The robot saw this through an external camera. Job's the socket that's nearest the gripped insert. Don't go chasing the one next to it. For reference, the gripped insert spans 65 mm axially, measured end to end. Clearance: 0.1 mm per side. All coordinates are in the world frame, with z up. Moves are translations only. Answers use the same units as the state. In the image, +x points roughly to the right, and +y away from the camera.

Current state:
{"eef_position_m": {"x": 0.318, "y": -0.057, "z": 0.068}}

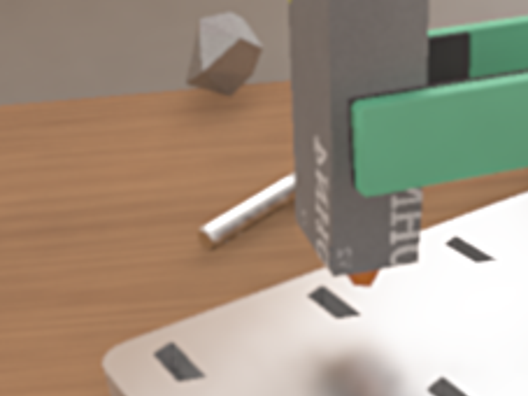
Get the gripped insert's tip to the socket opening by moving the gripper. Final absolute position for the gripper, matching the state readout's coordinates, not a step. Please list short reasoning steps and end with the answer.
Now at {"x": 0.318, "y": -0.057, "z": 0.068}
Move by {"x": -0.005, "y": 0.009, "z": -0.011}
x: 0.318 - 0.005 = 0.313
y: -0.057 + 0.009 = -0.048
z: 0.068 - 0.011 = 0.057
Answer: {"x": 0.313, "y": -0.048, "z": 0.057}
